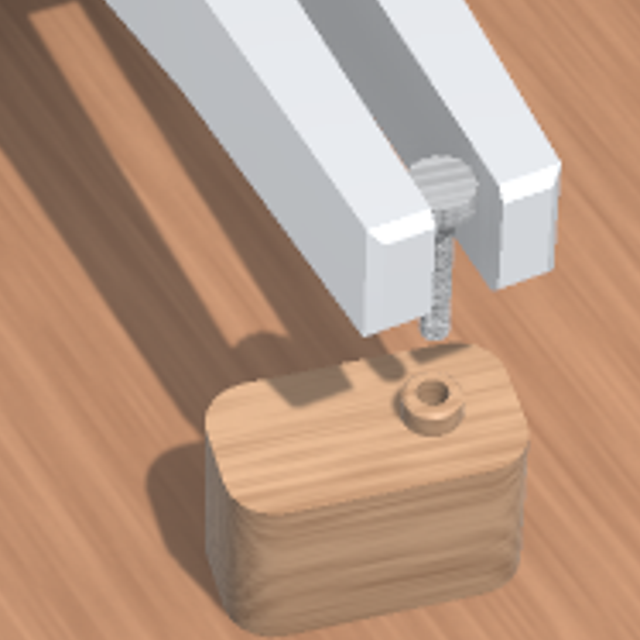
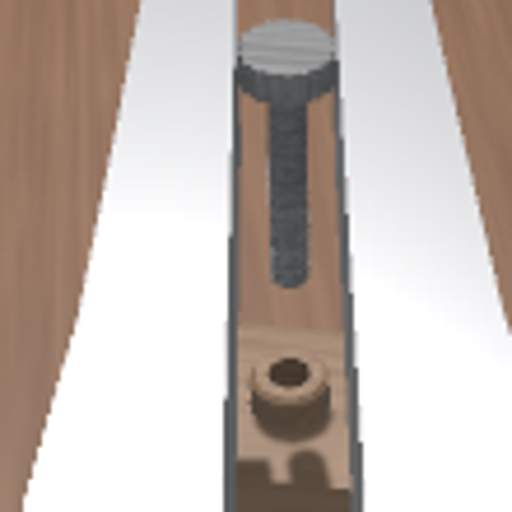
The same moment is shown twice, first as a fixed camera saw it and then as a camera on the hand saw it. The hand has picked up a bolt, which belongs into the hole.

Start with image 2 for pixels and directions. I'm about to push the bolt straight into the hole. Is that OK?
Yes. It's lined up and straight, so guide it straight in.
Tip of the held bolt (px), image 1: (434, 330)
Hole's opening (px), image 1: (432, 392)
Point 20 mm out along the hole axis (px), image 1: (439, 256)
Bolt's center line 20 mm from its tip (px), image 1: (440, 189)
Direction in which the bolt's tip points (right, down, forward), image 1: [-0.05, 0.67, 0.74]
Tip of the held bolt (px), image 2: (289, 277)
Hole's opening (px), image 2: (289, 373)
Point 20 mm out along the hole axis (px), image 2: (285, 164)
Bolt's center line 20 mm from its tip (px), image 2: (286, 58)
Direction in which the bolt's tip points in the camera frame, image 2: [0.02, 0.89, 0.46]
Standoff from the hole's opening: 9 mm
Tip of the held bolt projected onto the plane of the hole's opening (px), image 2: (291, 372)
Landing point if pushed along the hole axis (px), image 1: (431, 393)
